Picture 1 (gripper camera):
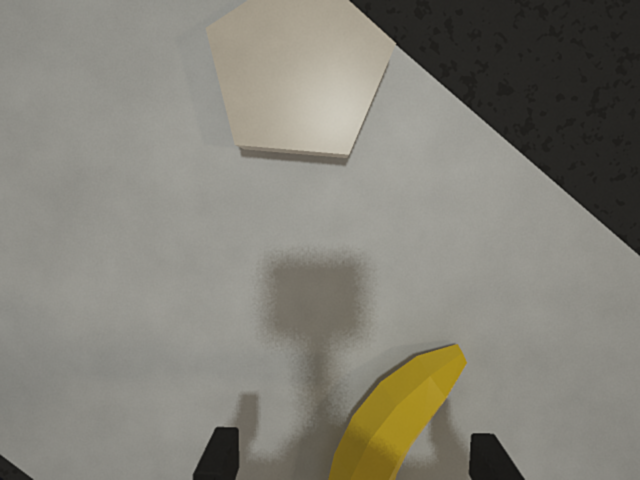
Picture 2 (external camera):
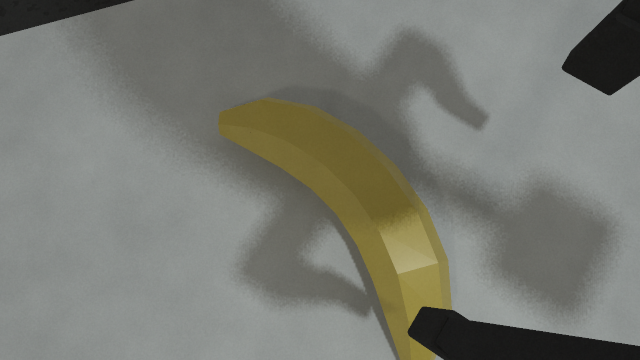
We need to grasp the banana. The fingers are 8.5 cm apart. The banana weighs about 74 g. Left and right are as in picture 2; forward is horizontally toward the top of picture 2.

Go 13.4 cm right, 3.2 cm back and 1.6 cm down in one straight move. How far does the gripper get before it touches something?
All the way
